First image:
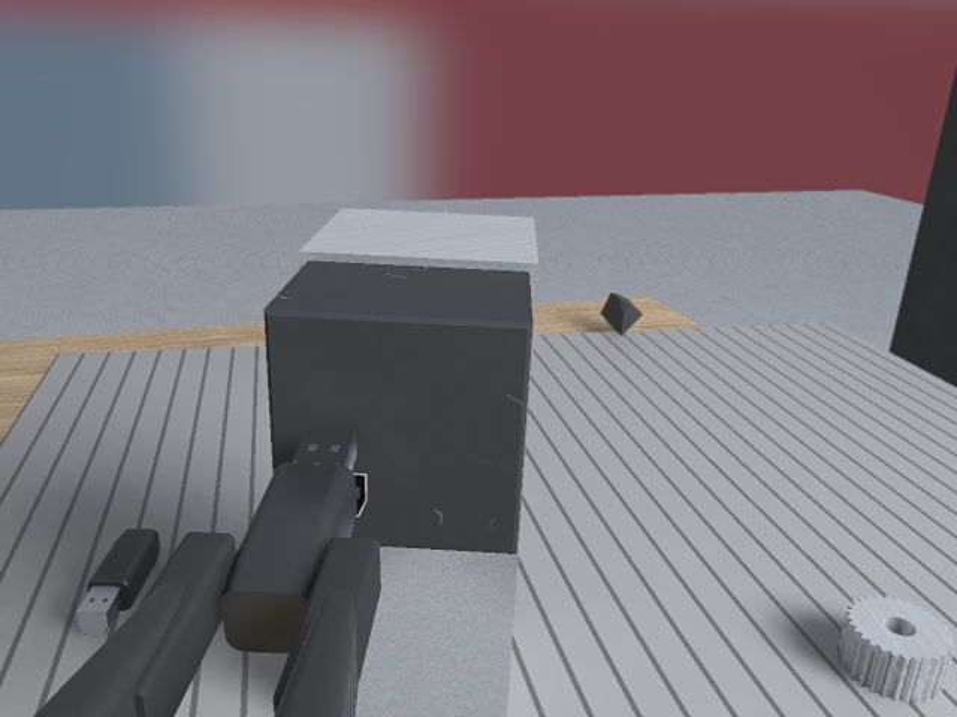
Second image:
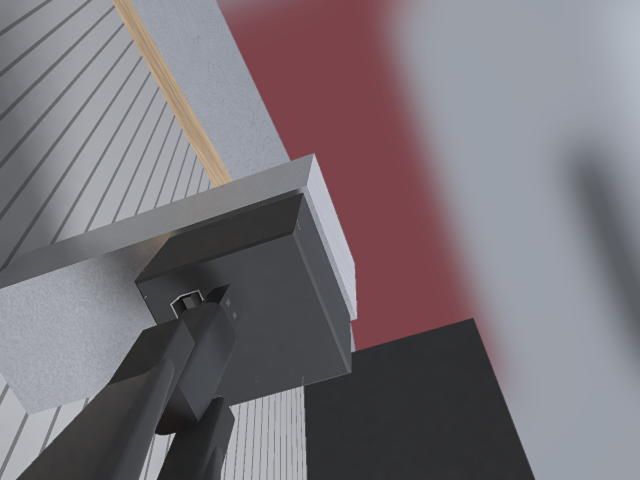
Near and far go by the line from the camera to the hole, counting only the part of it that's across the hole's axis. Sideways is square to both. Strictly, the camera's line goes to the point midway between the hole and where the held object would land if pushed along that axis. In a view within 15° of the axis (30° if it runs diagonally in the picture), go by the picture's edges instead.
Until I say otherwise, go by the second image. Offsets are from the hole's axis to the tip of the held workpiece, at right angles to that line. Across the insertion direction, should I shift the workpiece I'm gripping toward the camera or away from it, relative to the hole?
I should shift it away from the camera.
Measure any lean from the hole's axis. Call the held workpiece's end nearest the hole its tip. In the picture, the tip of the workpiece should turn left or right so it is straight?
left
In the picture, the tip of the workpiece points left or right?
right
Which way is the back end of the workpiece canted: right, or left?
It's canted left.
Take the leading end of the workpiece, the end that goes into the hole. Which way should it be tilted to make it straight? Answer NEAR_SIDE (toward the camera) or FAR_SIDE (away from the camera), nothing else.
FAR_SIDE
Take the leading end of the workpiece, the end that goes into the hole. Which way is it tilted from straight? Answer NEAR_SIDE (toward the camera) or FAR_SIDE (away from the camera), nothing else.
NEAR_SIDE
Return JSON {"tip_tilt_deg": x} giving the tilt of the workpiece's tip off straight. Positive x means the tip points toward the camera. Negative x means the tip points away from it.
{"tip_tilt_deg": 3}
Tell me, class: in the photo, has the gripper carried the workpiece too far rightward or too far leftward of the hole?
It has carried it too far rightward.
